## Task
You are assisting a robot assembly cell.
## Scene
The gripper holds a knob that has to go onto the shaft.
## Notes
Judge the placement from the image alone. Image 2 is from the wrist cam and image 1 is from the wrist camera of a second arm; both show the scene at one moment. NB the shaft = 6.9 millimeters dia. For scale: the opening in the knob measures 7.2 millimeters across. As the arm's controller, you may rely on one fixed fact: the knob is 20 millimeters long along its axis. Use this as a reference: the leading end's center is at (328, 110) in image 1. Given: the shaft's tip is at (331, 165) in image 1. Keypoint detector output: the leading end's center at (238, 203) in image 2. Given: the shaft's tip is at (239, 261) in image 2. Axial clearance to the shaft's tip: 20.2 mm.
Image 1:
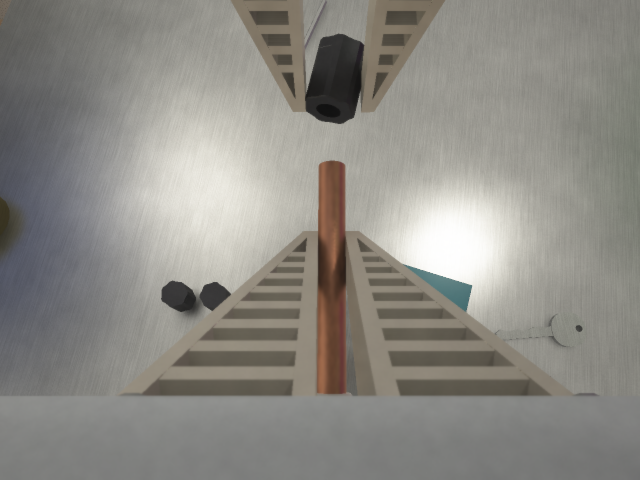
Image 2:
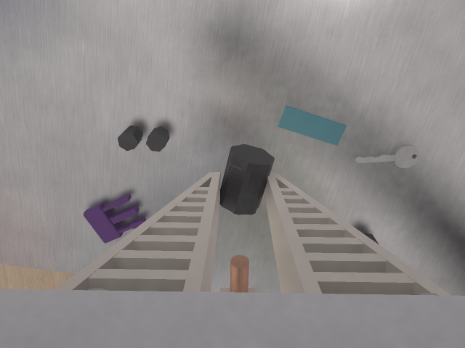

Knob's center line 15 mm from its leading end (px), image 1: (339, 65)
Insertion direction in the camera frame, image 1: [-0.01, 0.97, -0.24]
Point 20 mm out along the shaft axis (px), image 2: (241, 216)
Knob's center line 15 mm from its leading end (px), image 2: (248, 167)
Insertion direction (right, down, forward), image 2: [-0.01, 0.89, 0.46]
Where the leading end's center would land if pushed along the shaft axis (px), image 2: (237, 247)
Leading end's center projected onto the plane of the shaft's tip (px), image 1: (328, 176)

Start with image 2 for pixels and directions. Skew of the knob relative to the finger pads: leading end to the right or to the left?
Left

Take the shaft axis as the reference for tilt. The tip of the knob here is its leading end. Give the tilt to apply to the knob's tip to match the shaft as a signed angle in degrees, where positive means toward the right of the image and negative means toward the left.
+12.5°

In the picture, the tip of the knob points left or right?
left

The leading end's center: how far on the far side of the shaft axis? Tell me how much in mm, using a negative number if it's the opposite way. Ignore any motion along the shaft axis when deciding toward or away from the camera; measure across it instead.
7.7

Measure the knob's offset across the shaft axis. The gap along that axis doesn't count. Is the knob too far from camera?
Yes
